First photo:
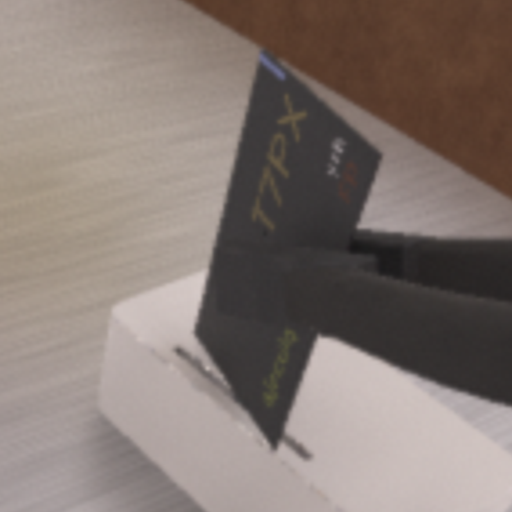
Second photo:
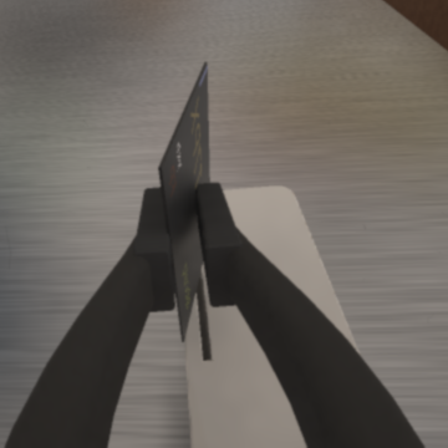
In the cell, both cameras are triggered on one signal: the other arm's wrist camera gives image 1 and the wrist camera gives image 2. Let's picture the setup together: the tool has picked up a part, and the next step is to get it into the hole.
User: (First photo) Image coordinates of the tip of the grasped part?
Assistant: (232, 389)
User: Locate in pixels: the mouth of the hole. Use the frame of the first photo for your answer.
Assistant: (240, 400)
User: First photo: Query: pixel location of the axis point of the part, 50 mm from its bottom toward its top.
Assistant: (276, 237)
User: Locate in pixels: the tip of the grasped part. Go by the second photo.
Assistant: (198, 278)
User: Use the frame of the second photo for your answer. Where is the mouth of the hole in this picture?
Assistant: (199, 288)
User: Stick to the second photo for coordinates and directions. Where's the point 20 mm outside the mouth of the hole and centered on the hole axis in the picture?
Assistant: (198, 259)
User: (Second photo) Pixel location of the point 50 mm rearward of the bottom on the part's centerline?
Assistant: (193, 194)
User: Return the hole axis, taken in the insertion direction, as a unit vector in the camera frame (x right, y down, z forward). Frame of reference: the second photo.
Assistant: [0.08, 0.78, 0.62]
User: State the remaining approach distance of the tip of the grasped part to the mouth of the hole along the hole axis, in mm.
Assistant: 1.5 mm
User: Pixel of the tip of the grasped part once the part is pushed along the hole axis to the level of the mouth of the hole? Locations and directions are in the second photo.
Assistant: (198, 280)
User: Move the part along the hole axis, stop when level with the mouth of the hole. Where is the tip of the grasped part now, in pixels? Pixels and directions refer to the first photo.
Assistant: (231, 393)
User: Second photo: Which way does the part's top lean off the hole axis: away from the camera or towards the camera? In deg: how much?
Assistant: 0 degrees
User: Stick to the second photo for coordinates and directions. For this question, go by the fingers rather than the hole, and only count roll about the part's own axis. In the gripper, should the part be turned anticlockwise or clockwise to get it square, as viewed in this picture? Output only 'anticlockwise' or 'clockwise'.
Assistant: anticlockwise
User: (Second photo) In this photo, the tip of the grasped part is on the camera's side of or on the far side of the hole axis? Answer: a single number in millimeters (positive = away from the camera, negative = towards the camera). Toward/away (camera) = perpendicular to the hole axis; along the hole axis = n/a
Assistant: 3.7
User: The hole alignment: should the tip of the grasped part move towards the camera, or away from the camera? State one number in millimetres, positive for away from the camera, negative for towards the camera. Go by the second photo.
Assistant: -3.7
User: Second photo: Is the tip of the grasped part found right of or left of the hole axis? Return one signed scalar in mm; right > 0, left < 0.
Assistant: -0.4
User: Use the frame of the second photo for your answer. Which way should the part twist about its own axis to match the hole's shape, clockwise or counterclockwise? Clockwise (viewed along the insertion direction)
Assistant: counterclockwise
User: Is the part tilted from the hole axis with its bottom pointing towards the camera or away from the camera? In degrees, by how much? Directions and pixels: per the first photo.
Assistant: 0 degrees
